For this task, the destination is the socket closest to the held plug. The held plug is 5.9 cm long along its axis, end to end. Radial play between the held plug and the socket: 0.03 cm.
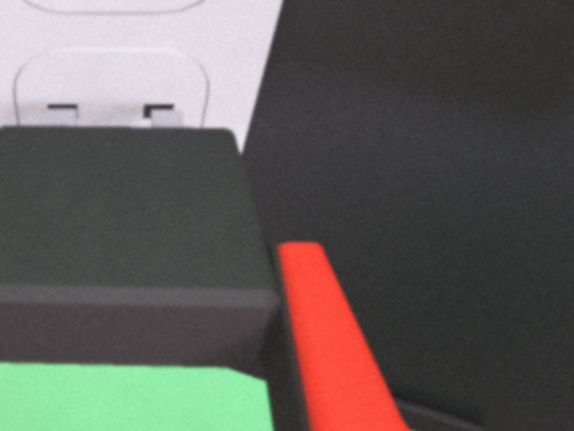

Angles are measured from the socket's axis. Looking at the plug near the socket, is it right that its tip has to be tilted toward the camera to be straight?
Yes
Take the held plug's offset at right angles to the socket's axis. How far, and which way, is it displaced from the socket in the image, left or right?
0.7 mm right
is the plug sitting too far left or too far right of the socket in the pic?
too far right
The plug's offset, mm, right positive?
0.7 mm
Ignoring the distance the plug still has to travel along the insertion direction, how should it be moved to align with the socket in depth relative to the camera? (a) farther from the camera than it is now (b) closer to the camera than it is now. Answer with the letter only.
a
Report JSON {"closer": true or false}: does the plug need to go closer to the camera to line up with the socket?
{"closer": false}
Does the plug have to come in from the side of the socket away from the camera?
No
